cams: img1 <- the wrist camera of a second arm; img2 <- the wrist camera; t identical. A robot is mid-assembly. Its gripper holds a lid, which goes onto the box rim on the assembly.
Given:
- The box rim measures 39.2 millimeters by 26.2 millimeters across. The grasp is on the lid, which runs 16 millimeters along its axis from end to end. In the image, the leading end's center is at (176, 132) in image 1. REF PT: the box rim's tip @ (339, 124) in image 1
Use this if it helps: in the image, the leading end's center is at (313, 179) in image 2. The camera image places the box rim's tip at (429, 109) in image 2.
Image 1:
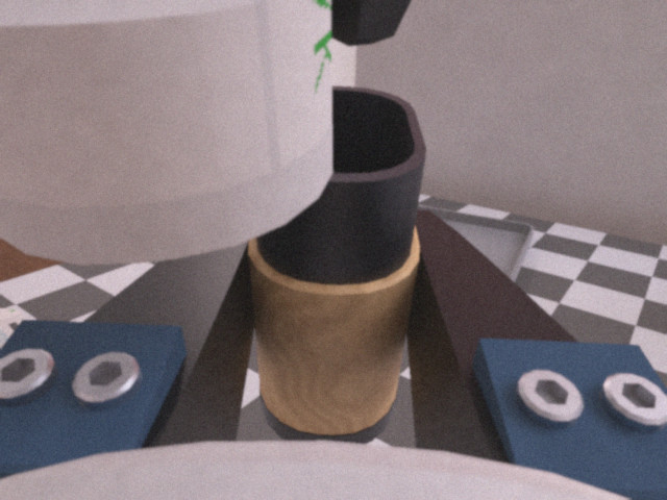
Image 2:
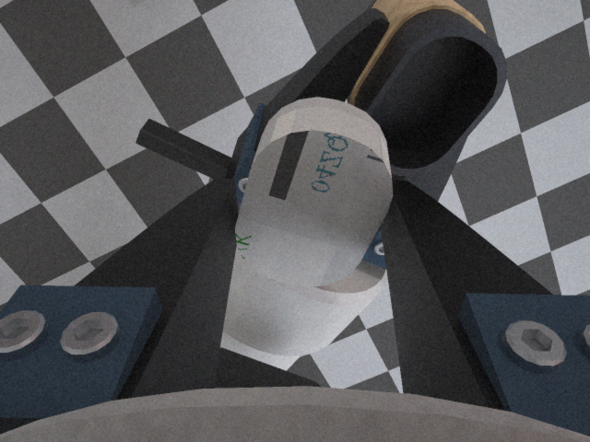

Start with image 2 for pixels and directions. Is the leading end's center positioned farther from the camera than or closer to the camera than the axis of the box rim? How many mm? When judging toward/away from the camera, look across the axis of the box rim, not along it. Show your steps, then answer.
Image 2: leading end at (313, 179), box rim at (429, 109)
Image 1: leading end at (176, 132), box rim at (339, 124)
Let g be the gap along the axis, d the offset away from image 2's camera, and s the offset to the right in image 2
s ≈ -31.3 mm
In image 2 it looks 0.8 mm out along the axis: 0.45 g + 0.85 d + 0.28 s = 0.8
In image 1 it looks -1.6 mm out along the axis: 0.93 g - 0.26 d + 0.26 s = -1.6
Solving: g = 8.9 mm, d = 6.6 mm
Final answer: Farther, 6.6 mm
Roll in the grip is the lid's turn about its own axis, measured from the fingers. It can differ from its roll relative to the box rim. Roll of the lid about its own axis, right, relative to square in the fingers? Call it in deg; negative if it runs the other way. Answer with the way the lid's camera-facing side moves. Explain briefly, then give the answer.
Across its leading end, its midline runs from (254, 162) to (370, 196)
Square in the fingers, that would run from (253, 177) to (374, 182)
So it's rolled about 17° right
Final answer: +17
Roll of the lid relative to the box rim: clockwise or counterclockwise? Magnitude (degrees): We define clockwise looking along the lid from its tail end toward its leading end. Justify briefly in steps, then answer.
Across its leading end, its midline runs from (254, 162) to (370, 196)
Matched to the box rim, that would run from (259, 151) to (364, 206)
So it's rolled about 12° counterclockwise
Final answer: Counterclockwise, 12 degrees
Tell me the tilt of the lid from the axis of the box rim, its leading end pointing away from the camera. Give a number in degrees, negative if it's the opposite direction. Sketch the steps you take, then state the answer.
Leading end at (313, 179)
10 mm back along its center line: (310, 203)
If it were straight, that would be at (313, 202)
The difference has a component of 0.3 px farther from the camera
At about 3.6 px/mm, that's 0.3 / 3.6 = 0.1 mm
Its tail end leans asin(0.1 / 10) = 1° that way, so its leading end points closer to the camera
Final answer: -1
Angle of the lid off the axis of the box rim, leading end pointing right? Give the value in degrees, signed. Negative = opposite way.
+4
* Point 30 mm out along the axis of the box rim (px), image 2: (463, 171)
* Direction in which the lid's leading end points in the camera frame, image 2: [0.10, -0.62, 0.78]
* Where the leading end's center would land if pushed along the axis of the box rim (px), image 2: (313, 162)
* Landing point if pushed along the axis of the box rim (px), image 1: (188, 205)
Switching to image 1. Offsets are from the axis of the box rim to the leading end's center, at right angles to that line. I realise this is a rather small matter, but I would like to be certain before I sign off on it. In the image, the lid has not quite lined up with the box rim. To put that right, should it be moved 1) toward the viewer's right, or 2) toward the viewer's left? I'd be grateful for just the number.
1
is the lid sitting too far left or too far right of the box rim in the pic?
too far left
